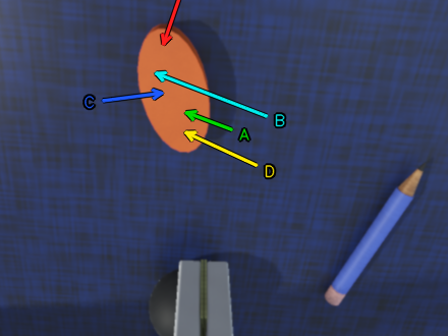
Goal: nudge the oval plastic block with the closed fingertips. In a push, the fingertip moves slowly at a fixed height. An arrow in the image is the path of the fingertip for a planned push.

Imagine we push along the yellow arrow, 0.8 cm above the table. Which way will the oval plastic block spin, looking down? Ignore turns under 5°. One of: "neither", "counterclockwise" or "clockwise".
clockwise
